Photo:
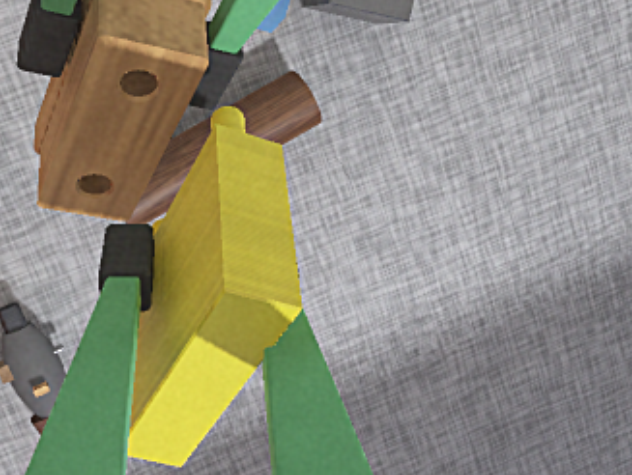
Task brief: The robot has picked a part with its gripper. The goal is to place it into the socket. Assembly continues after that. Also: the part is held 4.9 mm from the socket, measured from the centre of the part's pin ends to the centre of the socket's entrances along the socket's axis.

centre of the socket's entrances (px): (115, 139)
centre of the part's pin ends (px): (195, 175)
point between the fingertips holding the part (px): (198, 243)
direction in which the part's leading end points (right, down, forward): [-0.01, -0.71, 0.70]
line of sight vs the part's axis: 42°
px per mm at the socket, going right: 4.9
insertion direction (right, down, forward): [-0.04, -0.82, 0.57]
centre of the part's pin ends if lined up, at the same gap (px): (115, 158)
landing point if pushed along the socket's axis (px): (193, 156)
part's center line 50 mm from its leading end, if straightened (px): (208, 397)
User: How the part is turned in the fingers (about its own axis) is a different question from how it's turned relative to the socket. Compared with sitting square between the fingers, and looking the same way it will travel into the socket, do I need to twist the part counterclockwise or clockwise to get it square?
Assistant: counterclockwise
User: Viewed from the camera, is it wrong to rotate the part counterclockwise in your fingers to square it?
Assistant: No
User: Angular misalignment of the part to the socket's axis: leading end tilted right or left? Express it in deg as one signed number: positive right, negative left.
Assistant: 2
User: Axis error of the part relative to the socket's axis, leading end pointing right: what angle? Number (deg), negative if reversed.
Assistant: 2
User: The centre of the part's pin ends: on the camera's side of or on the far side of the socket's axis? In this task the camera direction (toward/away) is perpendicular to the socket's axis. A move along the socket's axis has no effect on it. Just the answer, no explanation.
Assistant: far side
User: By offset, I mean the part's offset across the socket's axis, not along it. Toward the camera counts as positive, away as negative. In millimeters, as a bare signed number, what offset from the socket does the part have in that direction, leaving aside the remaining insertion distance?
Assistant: -6.2
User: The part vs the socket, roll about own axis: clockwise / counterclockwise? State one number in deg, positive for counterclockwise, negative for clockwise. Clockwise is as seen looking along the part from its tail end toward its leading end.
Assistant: -3
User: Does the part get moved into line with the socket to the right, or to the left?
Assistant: left
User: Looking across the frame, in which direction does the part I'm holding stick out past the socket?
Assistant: To the right.
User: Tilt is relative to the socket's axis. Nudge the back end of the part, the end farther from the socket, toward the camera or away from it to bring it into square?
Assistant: Away from it
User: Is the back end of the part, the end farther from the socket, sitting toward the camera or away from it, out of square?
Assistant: Toward the camera
